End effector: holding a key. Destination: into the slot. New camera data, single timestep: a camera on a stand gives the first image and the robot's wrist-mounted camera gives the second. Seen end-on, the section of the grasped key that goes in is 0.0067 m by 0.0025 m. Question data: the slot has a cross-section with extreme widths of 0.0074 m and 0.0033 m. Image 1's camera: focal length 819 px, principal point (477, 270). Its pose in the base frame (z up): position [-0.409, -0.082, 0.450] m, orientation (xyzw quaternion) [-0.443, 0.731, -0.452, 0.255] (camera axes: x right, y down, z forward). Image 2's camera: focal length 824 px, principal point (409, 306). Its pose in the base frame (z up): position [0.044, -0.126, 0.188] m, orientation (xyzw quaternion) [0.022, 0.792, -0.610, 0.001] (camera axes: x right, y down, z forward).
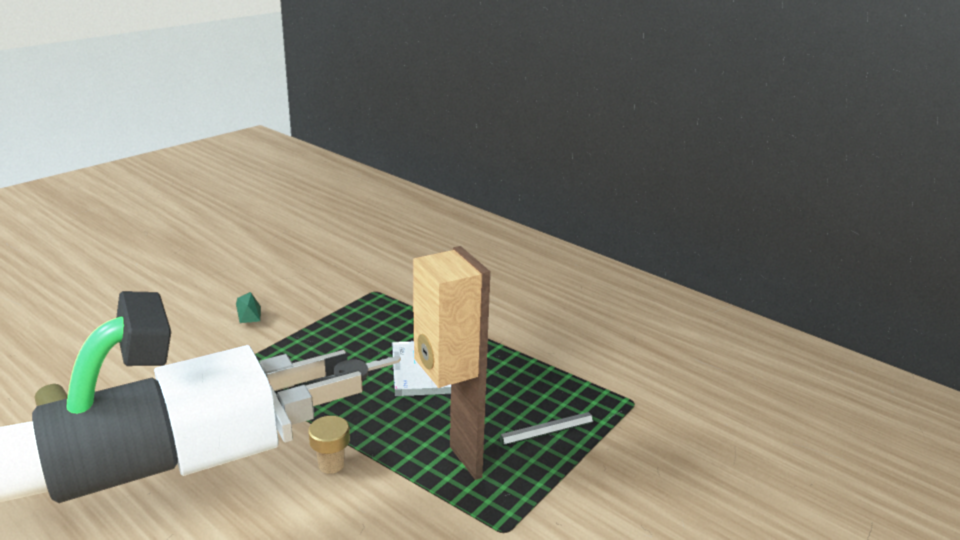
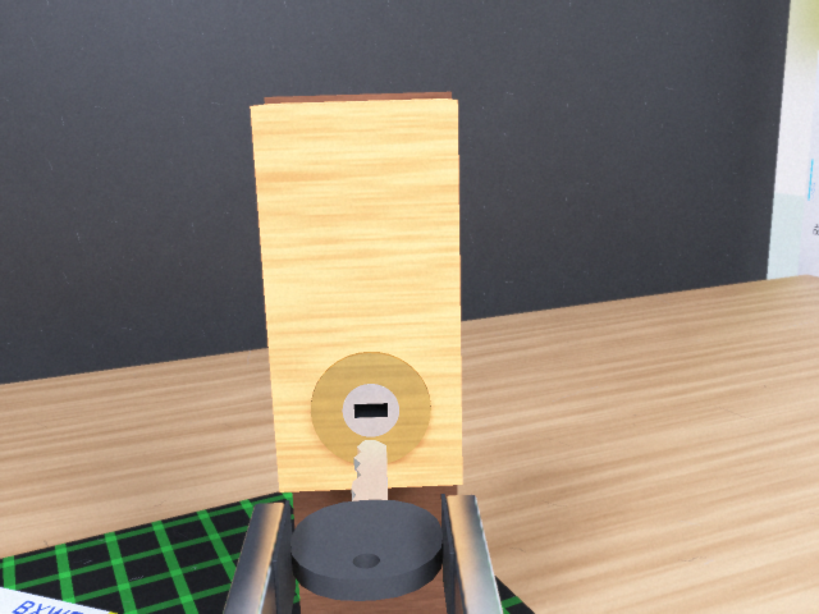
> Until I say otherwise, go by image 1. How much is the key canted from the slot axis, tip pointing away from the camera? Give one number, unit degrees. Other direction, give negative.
0

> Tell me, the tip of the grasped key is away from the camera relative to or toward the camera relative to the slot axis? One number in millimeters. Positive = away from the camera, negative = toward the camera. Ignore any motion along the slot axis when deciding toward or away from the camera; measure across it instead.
-0.2
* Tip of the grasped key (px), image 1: (400, 358)
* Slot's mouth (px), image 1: (424, 351)
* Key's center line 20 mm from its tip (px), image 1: (374, 364)
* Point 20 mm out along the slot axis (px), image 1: (399, 358)
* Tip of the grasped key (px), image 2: (369, 445)
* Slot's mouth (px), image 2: (370, 410)
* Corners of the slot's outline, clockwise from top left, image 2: (353, 404), (387, 403), (387, 416), (354, 418)
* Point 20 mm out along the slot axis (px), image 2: (369, 448)
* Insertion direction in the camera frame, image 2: [-0.03, -0.26, 0.97]
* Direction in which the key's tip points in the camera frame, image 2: [-0.04, -0.25, 0.97]
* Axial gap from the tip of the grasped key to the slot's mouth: 19.6 mm
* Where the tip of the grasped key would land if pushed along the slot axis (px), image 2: (370, 409)
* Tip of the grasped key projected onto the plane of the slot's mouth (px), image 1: (424, 351)
